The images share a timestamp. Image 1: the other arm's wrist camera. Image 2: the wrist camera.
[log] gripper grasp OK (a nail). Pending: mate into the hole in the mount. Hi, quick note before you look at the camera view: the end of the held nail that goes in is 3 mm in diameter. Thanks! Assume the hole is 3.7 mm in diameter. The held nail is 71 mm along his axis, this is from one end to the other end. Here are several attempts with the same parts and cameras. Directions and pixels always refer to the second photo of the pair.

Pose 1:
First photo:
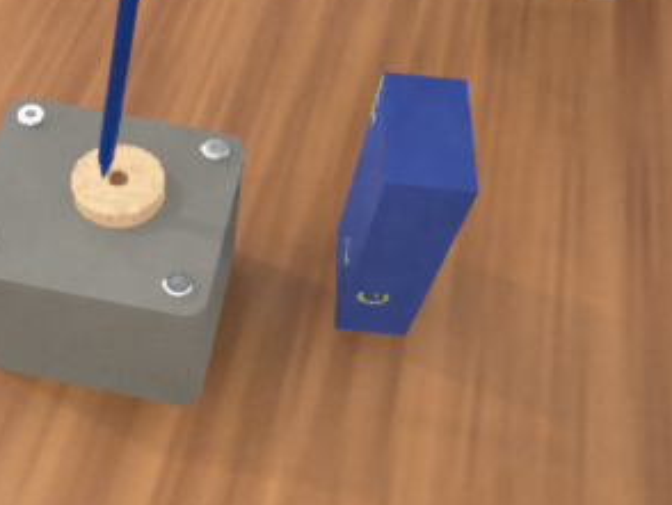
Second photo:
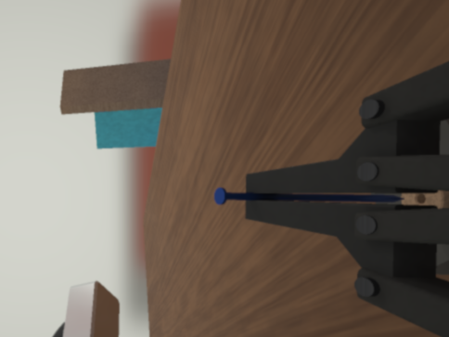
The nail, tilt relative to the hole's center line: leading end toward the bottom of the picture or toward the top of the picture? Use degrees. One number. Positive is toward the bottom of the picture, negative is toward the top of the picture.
1
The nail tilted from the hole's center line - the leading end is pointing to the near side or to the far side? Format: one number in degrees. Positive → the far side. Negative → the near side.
16
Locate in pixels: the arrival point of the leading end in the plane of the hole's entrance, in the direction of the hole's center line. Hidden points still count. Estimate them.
[411, 198]

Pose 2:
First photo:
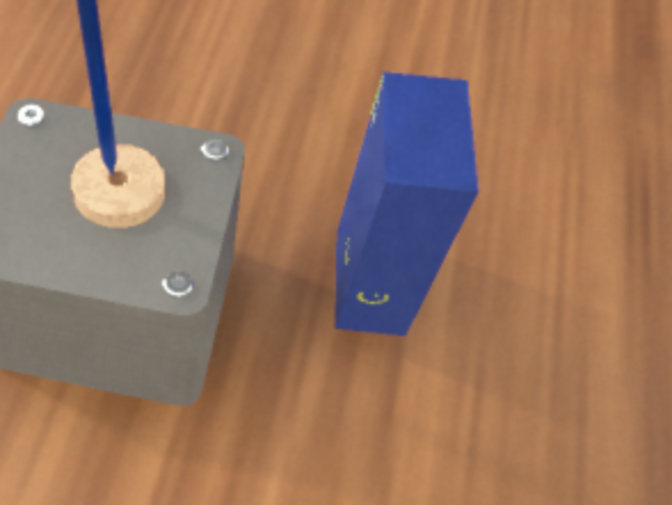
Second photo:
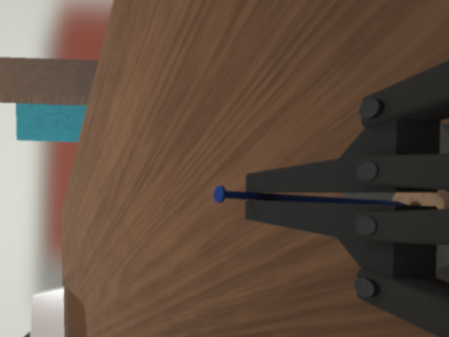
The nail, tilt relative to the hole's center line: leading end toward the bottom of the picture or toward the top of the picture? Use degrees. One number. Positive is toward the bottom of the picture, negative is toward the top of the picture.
2
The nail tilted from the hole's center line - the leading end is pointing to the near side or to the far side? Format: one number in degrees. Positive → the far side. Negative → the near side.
-1
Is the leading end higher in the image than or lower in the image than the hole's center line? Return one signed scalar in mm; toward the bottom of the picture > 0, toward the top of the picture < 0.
-0.4
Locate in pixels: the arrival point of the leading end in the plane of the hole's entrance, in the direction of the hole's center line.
[411, 205]

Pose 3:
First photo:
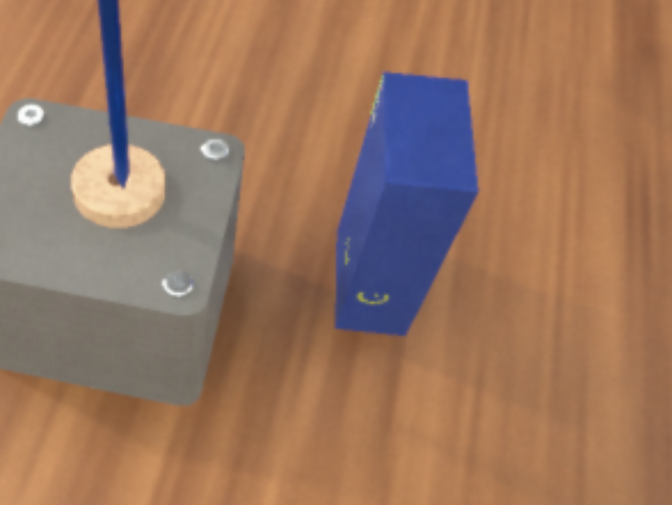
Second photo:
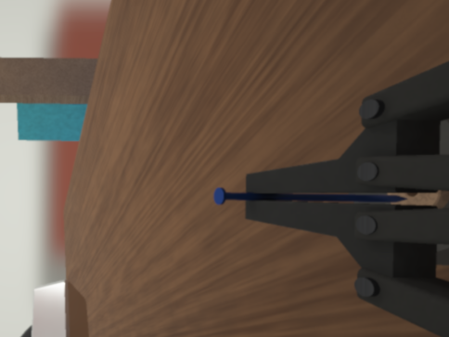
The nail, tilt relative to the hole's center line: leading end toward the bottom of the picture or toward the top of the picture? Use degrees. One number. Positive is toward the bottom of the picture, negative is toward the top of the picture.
0
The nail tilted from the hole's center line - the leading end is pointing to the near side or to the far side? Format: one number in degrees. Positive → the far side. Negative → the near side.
0
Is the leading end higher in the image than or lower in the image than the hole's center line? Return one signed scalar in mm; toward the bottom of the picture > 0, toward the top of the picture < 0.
2.7
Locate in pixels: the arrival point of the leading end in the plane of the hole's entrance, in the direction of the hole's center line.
[407, 198]
